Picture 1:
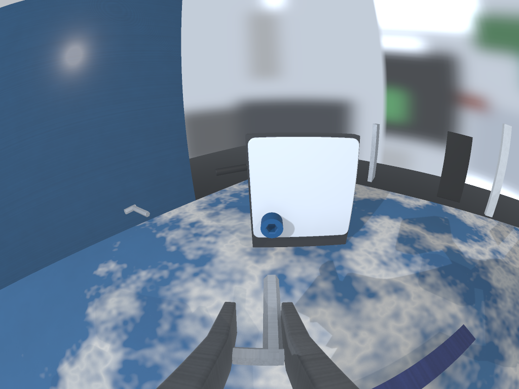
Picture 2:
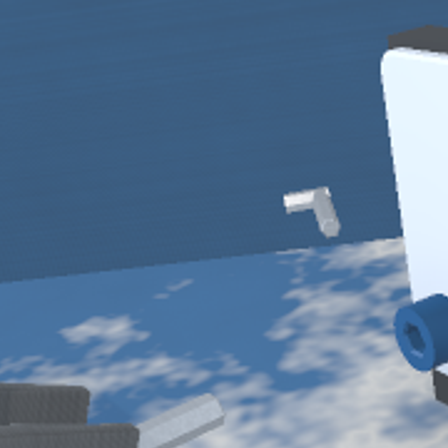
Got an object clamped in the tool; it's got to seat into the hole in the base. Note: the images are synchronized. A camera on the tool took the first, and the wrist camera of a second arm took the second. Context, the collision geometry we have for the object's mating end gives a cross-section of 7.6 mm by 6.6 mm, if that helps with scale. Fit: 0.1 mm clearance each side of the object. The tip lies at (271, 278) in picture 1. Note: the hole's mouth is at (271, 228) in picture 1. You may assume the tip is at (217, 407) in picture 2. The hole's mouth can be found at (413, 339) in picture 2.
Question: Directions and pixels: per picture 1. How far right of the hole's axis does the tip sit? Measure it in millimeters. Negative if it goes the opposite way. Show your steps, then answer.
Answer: Tip at (271, 278), hole at (271, 228)
Gap along the axis ≈ 51.9 mm
Pushed straight in, it lands at (271, 225)
Its miss has a component of 0.2 px left
Scale that way ≈ 1.4 px/mm
Offset = 0.2 / 1.4 = 0.1 mm
=> -0.1
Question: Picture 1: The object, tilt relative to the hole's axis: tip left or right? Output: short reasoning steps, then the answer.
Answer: Tip at (271, 278)
30 mm back along its center line: (272, 331)
If it were straight, that would be at (270, 330)
The difference has a component of 2.5 px right
At about 2.54 px/mm, that's 2.5 / 2.54 = 1.0 mm
Its tail end leans asin(1.0 / 30) = 2° that way, so its tip points left
=> Left
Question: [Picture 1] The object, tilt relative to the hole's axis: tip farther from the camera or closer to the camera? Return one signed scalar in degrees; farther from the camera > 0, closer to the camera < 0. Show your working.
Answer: If it were straight, the object would be seen about 46° from end-on
It's seen about 48° from end-on
Its tail end leans 48 - 46 = 2° farther from the camera, so its tip points closer to the camera
=> -2
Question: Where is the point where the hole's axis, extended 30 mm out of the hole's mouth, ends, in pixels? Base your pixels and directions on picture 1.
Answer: (271, 255)
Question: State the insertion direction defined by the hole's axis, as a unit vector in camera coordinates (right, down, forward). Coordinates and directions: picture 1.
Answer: [0.06, -0.39, 0.92]
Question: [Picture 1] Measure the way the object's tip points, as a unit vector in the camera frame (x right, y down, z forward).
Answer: [0.02, -0.41, 0.91]
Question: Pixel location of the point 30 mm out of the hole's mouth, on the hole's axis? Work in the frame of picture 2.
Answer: (306, 384)
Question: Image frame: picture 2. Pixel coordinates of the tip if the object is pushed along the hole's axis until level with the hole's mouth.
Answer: (411, 327)
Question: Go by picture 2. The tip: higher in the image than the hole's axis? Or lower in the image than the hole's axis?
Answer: Higher
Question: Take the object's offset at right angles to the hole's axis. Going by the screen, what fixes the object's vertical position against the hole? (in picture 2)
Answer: Bring it lower
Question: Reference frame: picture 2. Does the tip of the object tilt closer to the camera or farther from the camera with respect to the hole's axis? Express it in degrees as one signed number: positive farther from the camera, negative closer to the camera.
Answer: 1
